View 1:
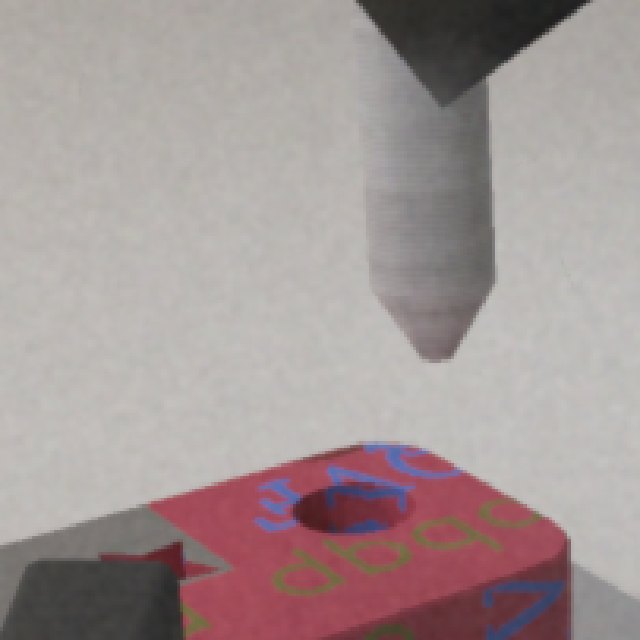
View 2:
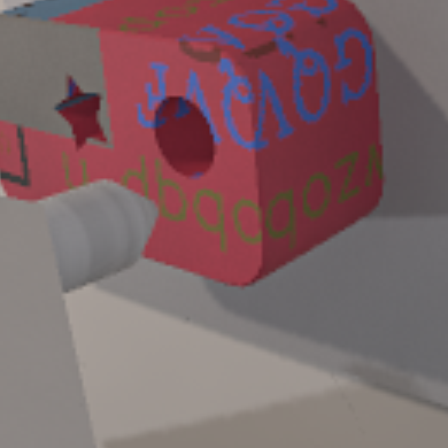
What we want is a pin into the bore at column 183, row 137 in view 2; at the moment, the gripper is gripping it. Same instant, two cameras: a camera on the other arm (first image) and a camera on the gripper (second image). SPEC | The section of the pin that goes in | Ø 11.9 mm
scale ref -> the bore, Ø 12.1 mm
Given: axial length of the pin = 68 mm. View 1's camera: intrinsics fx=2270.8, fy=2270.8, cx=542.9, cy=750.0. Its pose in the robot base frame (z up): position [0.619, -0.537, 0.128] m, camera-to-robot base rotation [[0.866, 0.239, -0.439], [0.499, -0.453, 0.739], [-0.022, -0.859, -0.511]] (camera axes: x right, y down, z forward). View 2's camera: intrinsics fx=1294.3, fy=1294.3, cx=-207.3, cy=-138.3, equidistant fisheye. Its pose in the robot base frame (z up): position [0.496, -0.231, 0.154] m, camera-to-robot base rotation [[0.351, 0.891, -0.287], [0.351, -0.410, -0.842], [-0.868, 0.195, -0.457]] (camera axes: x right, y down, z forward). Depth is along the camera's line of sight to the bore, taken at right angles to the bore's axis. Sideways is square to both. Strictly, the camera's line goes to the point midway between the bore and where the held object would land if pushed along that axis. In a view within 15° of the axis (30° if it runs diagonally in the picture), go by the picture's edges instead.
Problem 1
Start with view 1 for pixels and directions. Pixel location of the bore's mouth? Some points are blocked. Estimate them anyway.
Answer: (354, 508)
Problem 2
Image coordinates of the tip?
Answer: (437, 358)
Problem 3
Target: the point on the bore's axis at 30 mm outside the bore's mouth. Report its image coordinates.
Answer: (332, 205)
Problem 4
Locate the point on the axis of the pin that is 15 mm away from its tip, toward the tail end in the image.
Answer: (428, 197)
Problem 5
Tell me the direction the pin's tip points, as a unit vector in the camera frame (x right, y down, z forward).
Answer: [0.04, 0.91, 0.40]
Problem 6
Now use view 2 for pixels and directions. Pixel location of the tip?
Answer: (150, 210)
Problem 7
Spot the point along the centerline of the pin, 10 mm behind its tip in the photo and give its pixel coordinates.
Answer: (95, 231)
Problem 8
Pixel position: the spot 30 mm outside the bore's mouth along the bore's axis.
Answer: (16, 210)
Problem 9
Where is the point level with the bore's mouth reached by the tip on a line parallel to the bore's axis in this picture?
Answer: (227, 172)
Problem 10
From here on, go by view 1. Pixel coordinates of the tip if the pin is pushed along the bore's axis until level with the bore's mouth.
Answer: (444, 499)
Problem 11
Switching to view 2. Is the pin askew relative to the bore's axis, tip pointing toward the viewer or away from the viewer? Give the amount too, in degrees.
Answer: away, 6°
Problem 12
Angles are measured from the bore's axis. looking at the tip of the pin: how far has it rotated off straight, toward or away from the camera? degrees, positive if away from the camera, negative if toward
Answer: +6°
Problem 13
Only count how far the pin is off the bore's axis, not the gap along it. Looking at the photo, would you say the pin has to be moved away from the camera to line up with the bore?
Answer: Yes
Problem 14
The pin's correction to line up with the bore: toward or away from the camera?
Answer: Away
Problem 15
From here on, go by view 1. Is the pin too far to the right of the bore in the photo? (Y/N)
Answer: Y
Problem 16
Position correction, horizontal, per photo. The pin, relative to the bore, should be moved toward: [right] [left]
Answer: Left
